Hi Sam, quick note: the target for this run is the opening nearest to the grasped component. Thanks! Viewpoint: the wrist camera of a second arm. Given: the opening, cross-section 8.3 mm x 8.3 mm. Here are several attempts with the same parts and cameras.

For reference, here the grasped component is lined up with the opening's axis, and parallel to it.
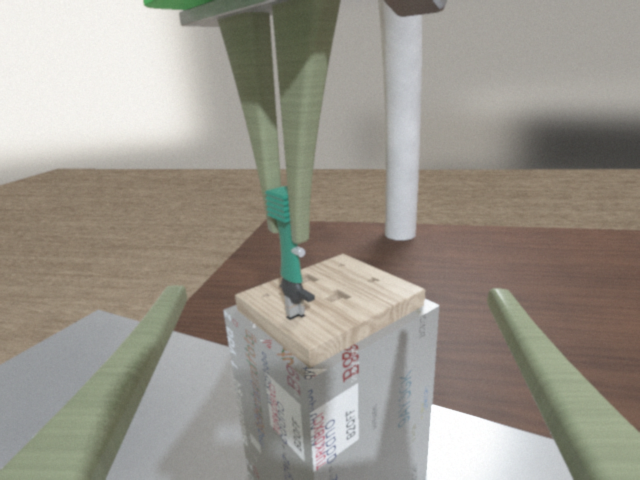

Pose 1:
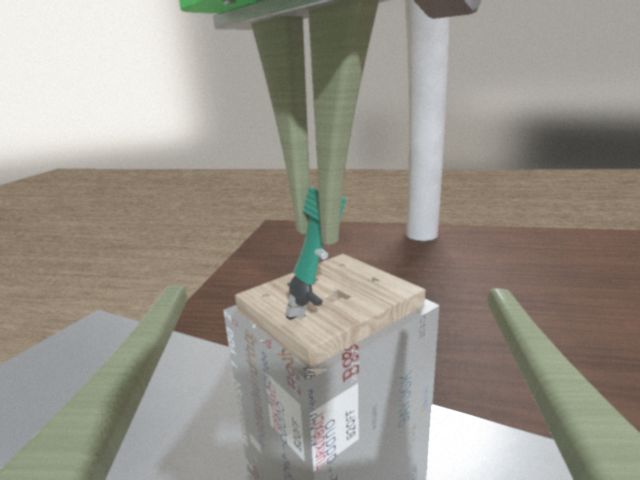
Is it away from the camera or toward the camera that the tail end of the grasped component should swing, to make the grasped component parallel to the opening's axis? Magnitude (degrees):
toward, 4.6°
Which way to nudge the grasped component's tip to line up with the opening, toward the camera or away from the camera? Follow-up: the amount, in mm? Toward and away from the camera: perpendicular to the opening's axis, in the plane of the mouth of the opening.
away, 2.2 mm
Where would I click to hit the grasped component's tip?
[293, 314]
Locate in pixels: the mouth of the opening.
[294, 315]
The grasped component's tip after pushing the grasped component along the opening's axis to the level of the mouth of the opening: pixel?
[293, 318]

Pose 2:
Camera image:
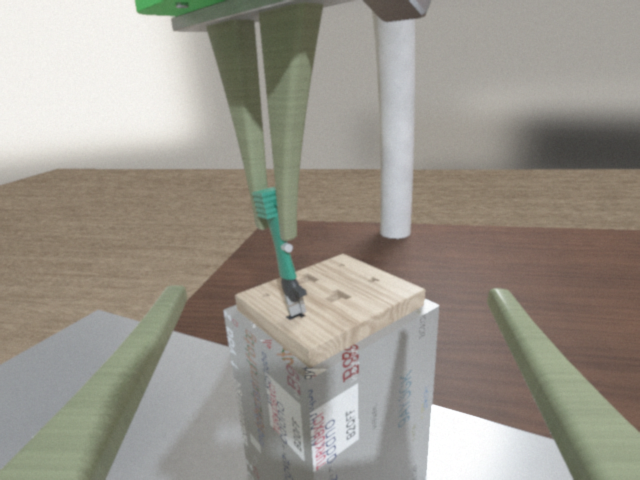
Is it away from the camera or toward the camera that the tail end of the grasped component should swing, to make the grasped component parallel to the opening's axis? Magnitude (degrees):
toward, 7.8°
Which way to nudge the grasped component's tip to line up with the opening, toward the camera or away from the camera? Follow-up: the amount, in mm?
toward, 1.3 mm
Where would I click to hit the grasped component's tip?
[296, 312]
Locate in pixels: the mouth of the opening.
[294, 315]
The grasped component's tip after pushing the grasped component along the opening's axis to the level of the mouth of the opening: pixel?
[296, 313]
